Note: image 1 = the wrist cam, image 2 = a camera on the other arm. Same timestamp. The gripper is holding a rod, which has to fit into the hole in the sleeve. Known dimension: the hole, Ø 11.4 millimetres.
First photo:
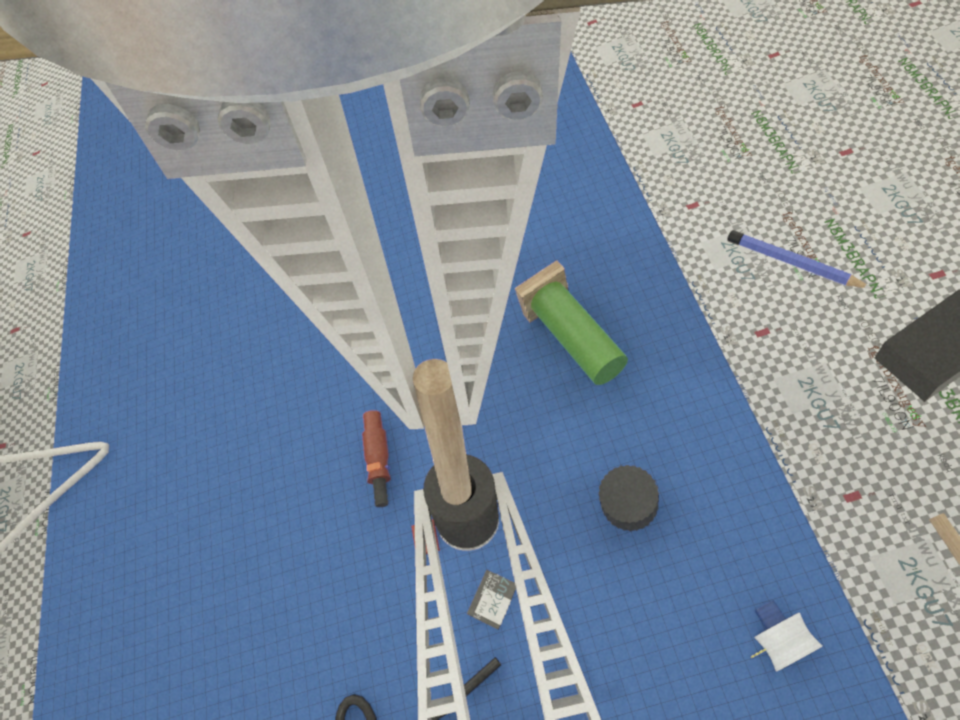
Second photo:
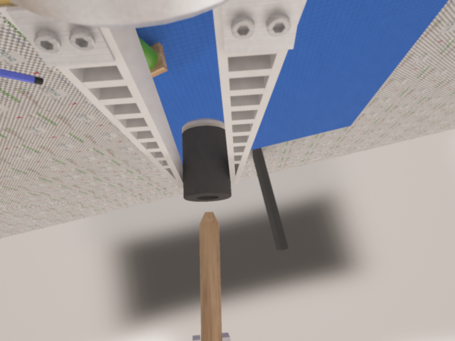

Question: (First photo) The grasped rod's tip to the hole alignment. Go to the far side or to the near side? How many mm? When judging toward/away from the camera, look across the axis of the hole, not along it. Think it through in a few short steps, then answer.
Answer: The first photo: leading end at (457, 496), hole at (459, 487)
The second photo: leading end at (209, 212), hole at (207, 197)
Let g be the gap along the axis, d the offset away from the first photo's camera, and s the offset to the right in the first photo
s ≈ -1.3 mm
In the first photo it looks -2.7 mm out along the axis: 0.33 g + 0.95 d + 0.01 s = -2.7
In the second photo it looks 6.9 mm out along the axis: 0.98 g + 0.17 d + 0.03 s = 6.9
Solving: g = 8.1 mm, d = -5.6 mm
So: Far side, 5.6 mm
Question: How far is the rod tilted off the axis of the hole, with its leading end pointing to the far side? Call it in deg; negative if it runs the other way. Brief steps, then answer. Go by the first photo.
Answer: If it were straight, the rod would be seen about 18° from end-on
It's seen about 21° from end-on
Its tail end leans 21 - 18 = 3° to the far side, so its leading end points to the near side
So: -3
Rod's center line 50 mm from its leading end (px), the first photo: (443, 426)
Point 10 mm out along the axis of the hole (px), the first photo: (456, 477)
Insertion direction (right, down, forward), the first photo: [0.06, 0.48, 0.87]
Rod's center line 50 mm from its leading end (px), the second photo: (211, 325)
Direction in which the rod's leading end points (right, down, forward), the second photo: [-0.03, -0.98, 0.21]
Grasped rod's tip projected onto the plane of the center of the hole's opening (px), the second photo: (208, 195)
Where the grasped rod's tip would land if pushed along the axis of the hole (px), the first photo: (459, 504)
